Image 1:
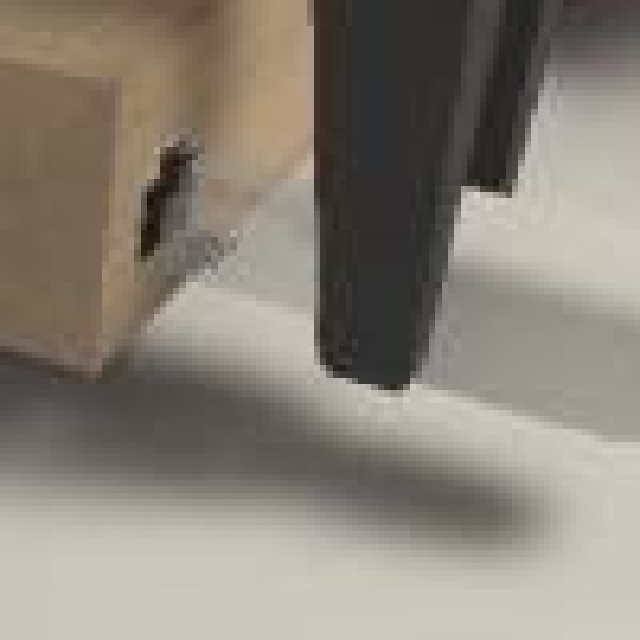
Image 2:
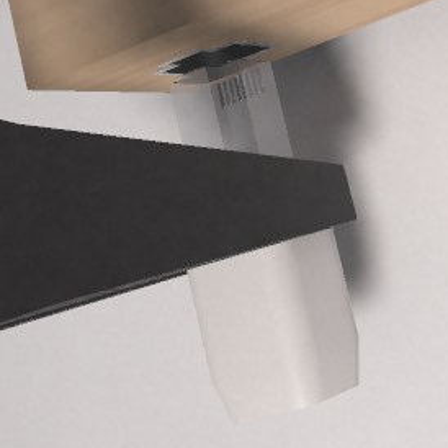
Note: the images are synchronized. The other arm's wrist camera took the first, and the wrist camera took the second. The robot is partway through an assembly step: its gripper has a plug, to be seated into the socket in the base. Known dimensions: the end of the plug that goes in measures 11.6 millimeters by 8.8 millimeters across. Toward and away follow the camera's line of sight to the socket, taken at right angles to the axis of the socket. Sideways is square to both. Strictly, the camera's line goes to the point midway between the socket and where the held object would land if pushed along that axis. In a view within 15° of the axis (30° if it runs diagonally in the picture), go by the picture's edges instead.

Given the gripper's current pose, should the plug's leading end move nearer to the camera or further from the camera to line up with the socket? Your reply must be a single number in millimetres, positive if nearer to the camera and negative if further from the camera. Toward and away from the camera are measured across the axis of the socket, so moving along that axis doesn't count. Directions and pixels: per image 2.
0.4
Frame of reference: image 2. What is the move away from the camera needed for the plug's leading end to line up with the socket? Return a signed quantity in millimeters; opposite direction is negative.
-0.4
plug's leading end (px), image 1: (183, 213)
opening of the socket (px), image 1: (167, 204)
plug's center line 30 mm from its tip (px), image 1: (520, 305)
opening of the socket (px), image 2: (216, 59)
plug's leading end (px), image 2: (219, 71)
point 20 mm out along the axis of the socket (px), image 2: (250, 201)
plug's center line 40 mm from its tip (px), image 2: (287, 360)
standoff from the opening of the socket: 1.7 mm
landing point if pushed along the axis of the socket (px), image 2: (217, 60)
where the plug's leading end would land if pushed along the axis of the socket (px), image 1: (165, 208)
